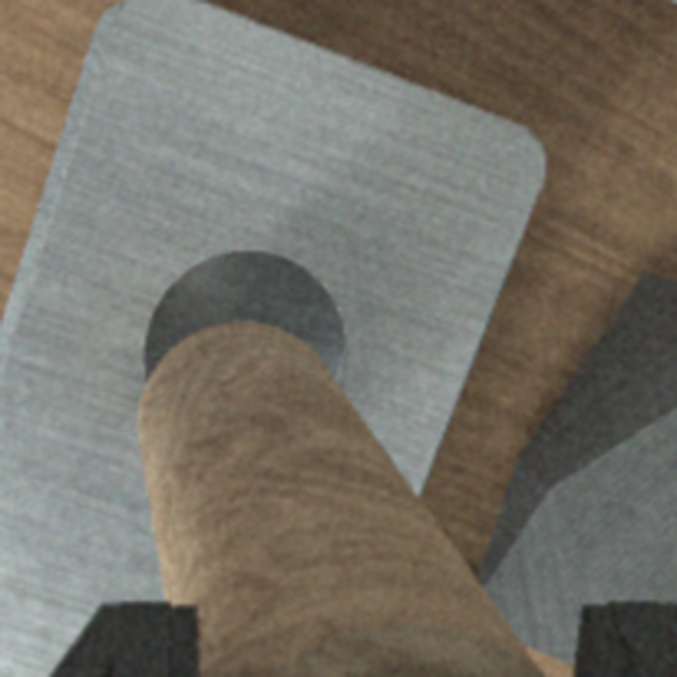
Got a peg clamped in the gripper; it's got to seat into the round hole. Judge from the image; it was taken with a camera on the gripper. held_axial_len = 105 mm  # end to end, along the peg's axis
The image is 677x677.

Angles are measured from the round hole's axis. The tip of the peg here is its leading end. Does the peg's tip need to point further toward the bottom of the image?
Yes
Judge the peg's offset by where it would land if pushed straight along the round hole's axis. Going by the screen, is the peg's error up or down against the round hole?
The error is down on the screen.
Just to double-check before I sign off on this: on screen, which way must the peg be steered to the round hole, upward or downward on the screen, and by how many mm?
Upward, 6.0 mm
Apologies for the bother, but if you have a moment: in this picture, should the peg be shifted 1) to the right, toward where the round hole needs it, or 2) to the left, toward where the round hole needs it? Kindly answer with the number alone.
1
